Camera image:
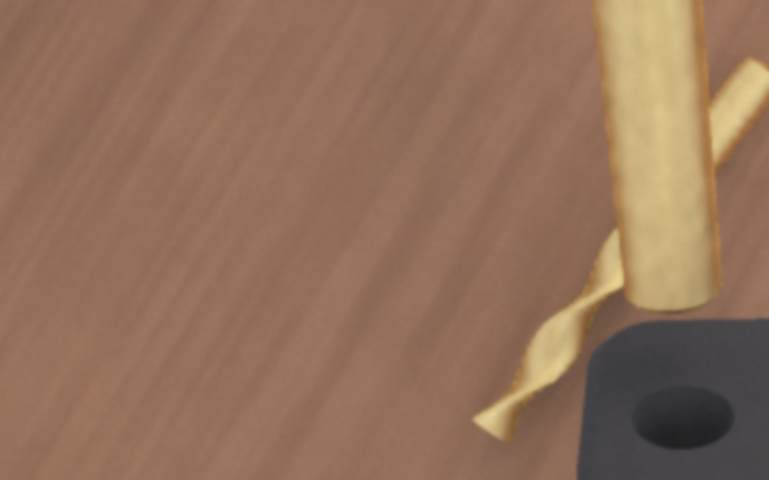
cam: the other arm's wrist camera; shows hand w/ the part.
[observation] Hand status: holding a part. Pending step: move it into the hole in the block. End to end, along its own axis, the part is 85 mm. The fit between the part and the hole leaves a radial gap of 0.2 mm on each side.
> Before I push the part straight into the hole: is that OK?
Not yet. Tilt the part's rear end 3° right and 7° towards the camera, pivoting on its leading end. Move the part 8.5 mm towards the camera. Then slide it straight in.
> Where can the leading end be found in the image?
(674, 296)
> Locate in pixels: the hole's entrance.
(683, 417)
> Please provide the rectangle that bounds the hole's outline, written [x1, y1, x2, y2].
[632, 386, 734, 449]
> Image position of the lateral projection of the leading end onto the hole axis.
(680, 350)
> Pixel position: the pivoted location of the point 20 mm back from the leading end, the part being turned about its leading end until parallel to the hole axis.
(666, 93)
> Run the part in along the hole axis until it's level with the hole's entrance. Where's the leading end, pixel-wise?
(676, 361)
